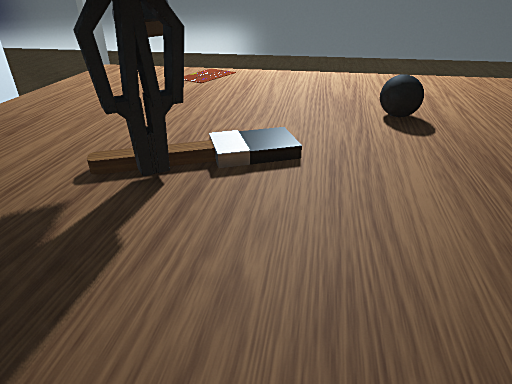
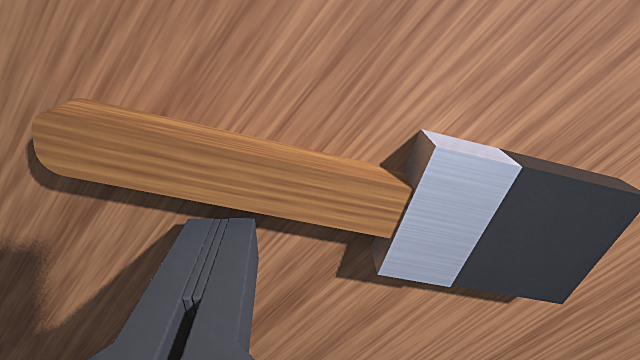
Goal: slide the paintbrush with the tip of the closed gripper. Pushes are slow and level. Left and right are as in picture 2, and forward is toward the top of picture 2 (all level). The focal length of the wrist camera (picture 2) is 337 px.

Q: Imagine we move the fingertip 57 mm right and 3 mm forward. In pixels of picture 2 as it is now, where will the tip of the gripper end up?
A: (401, 229)

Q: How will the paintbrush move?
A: It slides along with almost no turn.

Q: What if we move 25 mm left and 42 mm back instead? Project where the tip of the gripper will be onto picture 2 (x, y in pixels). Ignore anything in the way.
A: (171, 331)

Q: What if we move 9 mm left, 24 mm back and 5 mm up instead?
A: (203, 304)
